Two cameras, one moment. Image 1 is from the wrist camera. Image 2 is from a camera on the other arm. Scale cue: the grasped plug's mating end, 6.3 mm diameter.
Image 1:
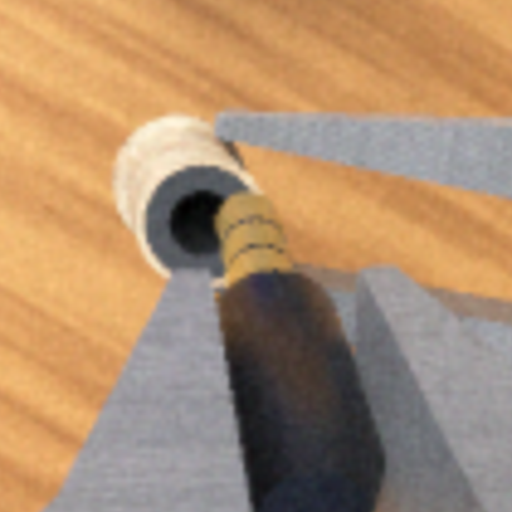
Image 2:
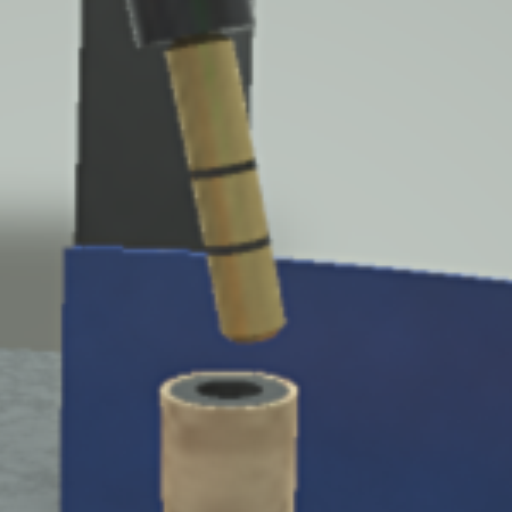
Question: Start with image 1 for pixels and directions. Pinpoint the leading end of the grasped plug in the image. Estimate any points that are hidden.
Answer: x=247, y=218

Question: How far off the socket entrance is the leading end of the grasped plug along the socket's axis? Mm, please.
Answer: 6.5 mm

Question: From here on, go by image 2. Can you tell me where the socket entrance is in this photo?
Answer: x=229, y=389

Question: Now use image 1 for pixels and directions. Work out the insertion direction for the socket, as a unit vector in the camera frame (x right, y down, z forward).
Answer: [-0.04, -0.12, 0.99]

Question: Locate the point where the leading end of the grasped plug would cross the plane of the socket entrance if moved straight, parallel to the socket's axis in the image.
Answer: x=240, y=209

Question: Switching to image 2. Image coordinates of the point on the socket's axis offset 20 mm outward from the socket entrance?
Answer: x=228, y=198

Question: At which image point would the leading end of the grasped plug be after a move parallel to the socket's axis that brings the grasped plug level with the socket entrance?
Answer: x=254, y=399

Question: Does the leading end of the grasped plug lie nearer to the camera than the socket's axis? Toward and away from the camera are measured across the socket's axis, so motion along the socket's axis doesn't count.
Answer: yes

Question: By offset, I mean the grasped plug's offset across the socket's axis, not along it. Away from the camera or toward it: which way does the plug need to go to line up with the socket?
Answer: away

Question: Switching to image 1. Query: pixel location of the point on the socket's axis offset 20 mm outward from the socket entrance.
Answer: x=221, y=256

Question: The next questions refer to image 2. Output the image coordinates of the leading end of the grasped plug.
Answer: x=254, y=336

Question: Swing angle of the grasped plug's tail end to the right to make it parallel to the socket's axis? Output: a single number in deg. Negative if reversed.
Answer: 10

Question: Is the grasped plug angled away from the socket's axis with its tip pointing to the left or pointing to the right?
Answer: right

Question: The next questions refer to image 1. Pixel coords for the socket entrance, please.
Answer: x=202, y=223

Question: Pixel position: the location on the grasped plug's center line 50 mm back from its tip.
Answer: x=297, y=442

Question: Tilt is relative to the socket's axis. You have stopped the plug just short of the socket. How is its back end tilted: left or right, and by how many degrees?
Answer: Left, 2°

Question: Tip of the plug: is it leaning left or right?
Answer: Right.
